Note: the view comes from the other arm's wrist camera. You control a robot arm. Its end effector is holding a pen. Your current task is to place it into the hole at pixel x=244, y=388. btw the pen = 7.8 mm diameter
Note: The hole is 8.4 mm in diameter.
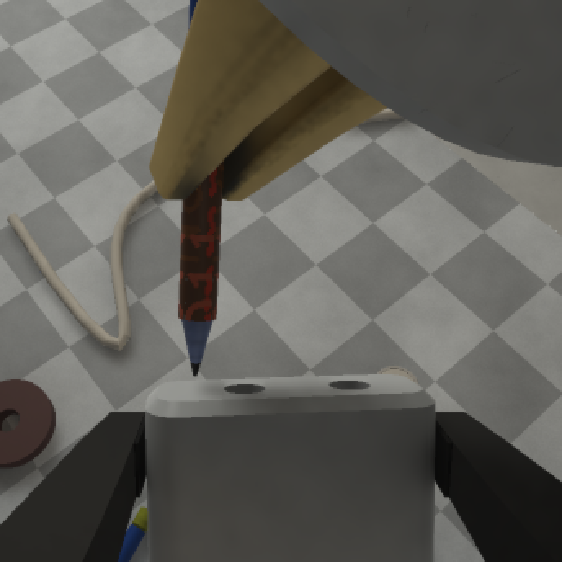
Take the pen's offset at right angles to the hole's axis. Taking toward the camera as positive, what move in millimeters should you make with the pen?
2.4 mm

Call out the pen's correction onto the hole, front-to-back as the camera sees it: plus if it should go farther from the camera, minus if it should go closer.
-2.4 mm

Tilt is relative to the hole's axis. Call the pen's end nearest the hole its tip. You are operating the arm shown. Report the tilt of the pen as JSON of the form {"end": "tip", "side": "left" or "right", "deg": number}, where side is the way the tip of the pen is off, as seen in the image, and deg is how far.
{"end": "tip", "side": "left", "deg": 3.3}

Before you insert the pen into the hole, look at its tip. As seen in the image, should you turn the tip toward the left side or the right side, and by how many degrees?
The right side, 3.3 degrees

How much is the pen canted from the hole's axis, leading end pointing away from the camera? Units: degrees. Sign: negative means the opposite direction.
+5.2

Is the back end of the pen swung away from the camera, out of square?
No
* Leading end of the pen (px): [195, 376]
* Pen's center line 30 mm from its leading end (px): [200, 229]
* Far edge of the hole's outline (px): [243, 383]
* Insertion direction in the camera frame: [0.01, 1.00, 0.07]
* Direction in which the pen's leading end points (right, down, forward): [-0.05, 0.99, 0.16]
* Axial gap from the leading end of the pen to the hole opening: 2.2 mm
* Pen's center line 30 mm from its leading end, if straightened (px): [192, 228]
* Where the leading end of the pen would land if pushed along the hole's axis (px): [195, 386]
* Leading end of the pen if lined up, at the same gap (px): [244, 377]
